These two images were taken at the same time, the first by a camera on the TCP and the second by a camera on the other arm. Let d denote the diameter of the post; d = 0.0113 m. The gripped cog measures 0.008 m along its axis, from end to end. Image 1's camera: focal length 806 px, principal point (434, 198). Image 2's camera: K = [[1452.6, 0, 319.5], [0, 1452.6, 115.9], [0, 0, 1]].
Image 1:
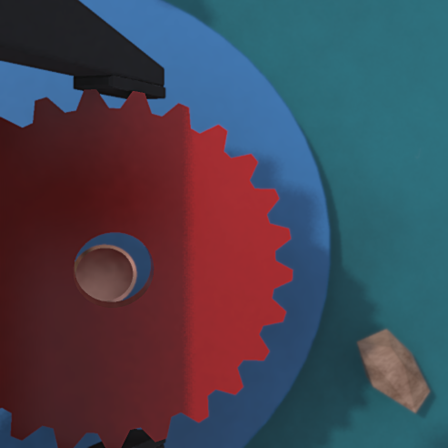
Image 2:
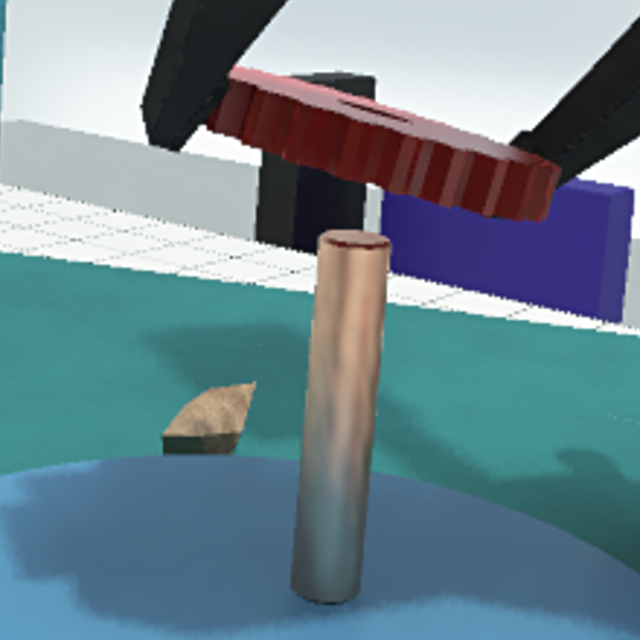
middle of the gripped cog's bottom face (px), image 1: (113, 266)
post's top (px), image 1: (104, 274)
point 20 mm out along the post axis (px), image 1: (114, 260)
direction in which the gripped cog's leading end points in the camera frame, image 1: [-0.39, 0.00, 0.92]
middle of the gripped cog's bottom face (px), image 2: (360, 162)
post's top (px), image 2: (355, 236)
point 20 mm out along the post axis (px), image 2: (366, 108)
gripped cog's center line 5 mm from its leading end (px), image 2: (369, 131)
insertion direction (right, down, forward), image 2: [-0.08, 0.99, 0.13]
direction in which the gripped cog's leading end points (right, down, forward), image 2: [-0.28, 0.96, 0.07]
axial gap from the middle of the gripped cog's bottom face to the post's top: 12 mm
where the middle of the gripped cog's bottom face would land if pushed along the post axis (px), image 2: (353, 235)
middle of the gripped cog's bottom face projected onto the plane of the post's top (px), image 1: (107, 274)

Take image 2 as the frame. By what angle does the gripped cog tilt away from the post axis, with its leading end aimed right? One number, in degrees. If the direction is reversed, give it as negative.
-12

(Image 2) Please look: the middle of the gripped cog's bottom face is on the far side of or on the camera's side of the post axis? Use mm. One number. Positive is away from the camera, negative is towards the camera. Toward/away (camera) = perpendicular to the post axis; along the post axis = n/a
0

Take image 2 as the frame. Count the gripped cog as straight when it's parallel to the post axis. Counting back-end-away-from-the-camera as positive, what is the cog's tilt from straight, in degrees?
3 degrees

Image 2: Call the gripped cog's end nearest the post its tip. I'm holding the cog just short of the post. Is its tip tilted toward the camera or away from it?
Toward the camera.

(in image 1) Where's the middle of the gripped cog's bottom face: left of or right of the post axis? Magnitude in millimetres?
0 mm
